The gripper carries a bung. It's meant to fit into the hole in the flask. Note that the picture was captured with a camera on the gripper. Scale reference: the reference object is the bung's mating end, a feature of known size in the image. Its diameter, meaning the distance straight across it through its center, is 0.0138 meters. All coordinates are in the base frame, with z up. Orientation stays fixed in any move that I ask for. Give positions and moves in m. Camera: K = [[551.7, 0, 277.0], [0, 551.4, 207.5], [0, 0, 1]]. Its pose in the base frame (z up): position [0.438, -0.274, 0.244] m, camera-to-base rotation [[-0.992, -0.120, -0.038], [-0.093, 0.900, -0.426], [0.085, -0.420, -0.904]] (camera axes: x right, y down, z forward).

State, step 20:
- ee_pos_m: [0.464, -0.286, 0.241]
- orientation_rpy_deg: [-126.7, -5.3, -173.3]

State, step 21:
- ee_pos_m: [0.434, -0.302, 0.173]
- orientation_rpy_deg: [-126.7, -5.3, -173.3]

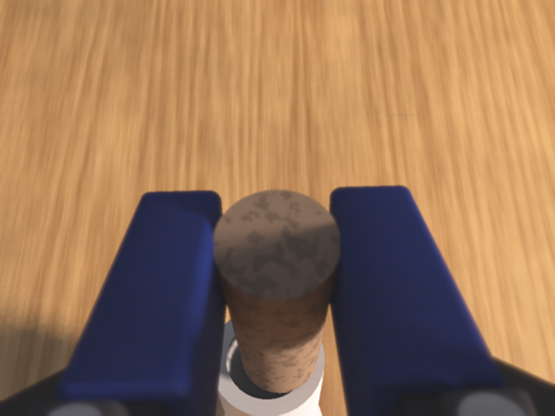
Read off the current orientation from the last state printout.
[-126.7, -5.3, -173.3]
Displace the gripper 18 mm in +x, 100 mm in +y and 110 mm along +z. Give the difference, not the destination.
[0.018, 0.100, 0.110]
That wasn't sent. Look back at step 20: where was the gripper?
[0.464, -0.286, 0.241]
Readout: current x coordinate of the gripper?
0.434
